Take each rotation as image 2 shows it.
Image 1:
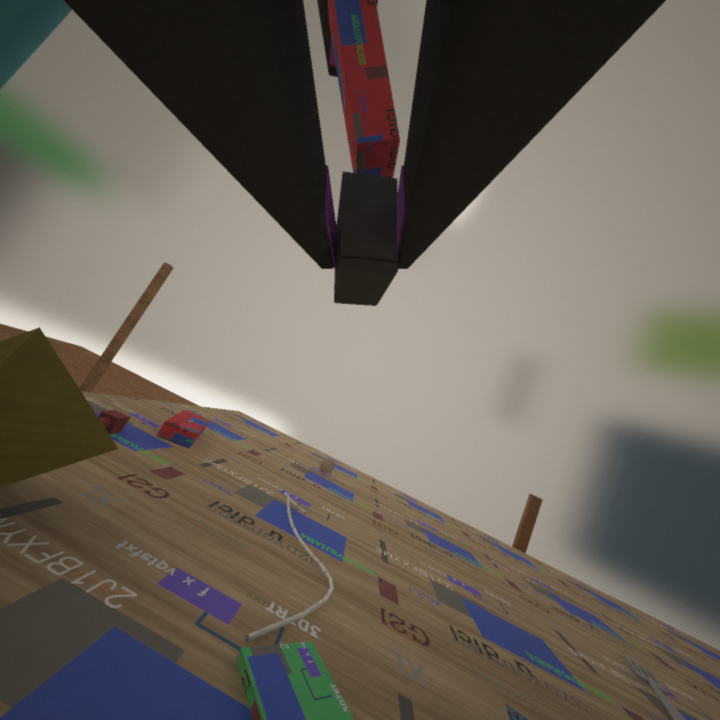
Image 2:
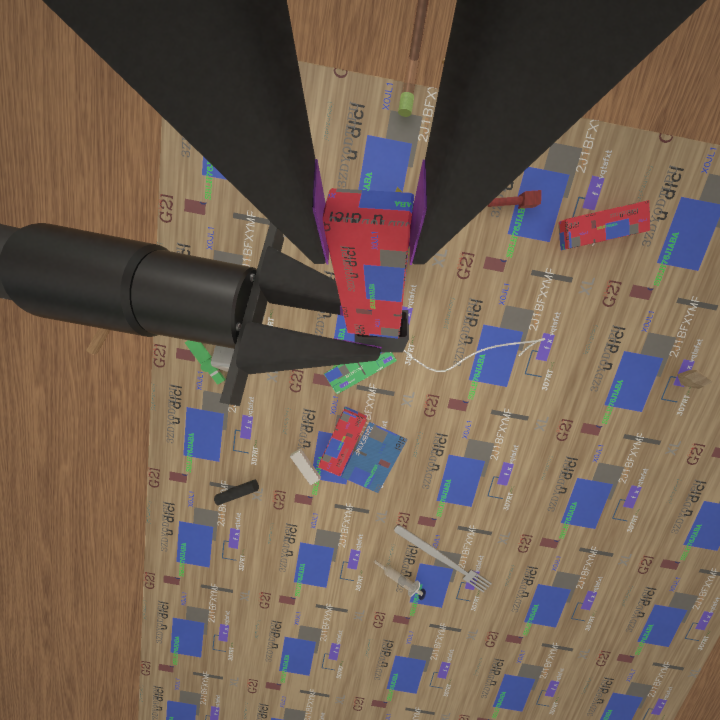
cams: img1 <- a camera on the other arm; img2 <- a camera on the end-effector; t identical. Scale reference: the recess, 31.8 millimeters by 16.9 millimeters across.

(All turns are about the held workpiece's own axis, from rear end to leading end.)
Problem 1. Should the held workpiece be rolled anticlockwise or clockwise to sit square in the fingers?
Anticlockwise
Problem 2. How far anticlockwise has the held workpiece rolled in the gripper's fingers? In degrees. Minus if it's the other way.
-8
